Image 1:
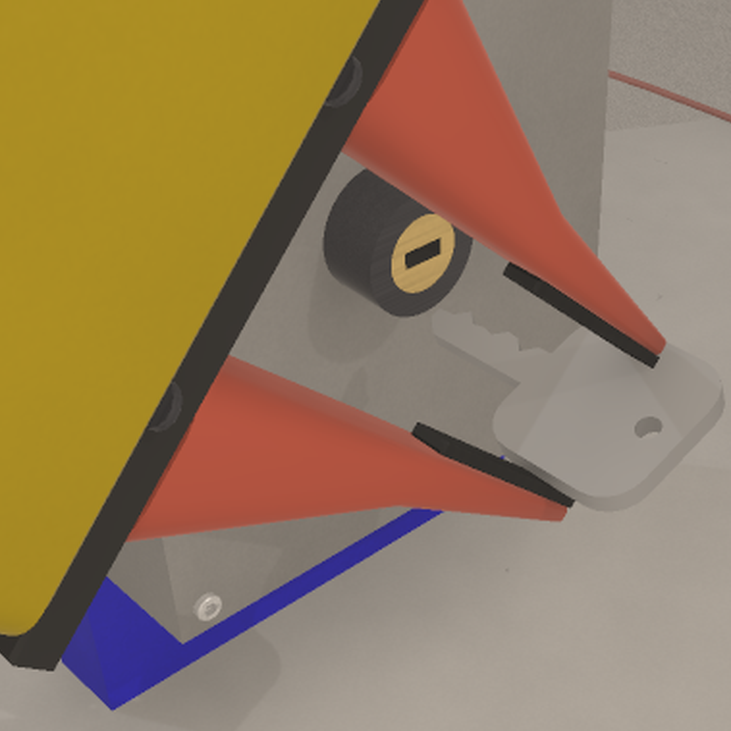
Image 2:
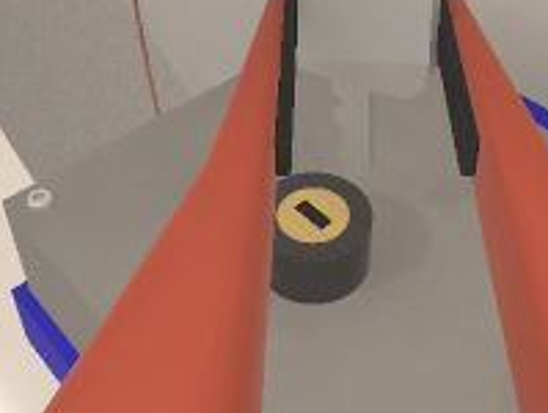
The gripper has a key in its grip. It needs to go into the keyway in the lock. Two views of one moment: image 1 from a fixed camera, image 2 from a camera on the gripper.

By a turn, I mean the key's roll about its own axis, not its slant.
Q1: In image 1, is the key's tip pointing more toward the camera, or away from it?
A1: away

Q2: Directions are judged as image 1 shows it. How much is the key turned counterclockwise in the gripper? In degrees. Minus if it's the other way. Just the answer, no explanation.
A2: -27

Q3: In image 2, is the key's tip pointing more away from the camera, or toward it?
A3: away
